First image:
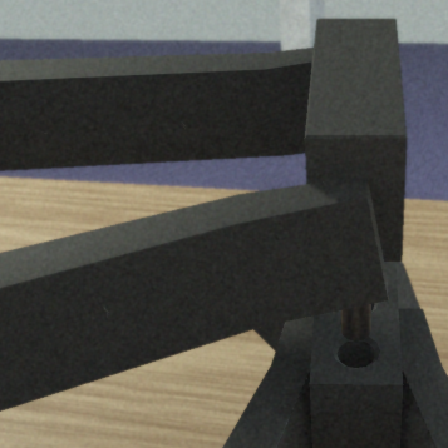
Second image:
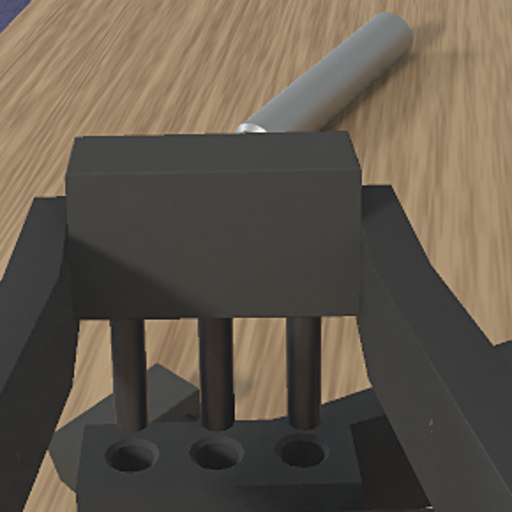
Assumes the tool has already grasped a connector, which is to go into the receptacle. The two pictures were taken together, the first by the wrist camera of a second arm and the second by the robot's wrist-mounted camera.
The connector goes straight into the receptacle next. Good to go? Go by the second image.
Yes. It's lined up and straight, so slide it straight in.
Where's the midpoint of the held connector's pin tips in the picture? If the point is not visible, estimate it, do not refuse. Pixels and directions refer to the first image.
[356, 280]
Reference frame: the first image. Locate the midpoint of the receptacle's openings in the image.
[356, 301]
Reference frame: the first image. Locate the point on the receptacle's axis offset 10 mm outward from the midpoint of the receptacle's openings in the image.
[356, 257]
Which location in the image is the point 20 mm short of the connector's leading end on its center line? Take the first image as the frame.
[356, 186]
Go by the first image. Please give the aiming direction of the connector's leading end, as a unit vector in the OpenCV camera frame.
[0.01, 0.81, 0.58]
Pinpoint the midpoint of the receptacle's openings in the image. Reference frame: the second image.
[216, 452]
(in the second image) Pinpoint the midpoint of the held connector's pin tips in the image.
[217, 421]
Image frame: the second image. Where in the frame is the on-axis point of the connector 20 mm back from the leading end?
[214, 293]
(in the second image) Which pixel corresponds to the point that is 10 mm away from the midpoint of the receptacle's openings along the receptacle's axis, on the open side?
[214, 390]
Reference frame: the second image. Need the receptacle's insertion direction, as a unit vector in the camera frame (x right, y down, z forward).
[0.05, 0.96, 0.28]
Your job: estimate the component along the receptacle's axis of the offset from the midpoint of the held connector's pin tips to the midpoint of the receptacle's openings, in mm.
5 mm
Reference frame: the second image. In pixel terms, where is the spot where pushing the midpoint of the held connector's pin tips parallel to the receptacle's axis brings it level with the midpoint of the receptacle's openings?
[218, 452]
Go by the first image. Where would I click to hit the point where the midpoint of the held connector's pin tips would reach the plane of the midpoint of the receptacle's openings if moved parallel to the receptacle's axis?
[356, 302]
